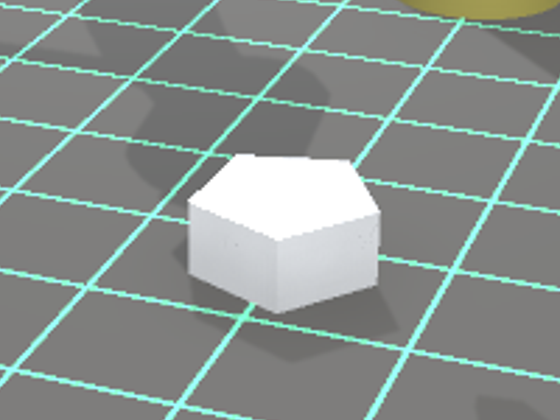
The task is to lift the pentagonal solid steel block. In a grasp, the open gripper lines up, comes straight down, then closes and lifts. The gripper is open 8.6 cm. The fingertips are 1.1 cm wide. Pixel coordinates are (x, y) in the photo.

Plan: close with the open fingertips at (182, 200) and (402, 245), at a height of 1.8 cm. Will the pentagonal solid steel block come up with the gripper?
Yes.
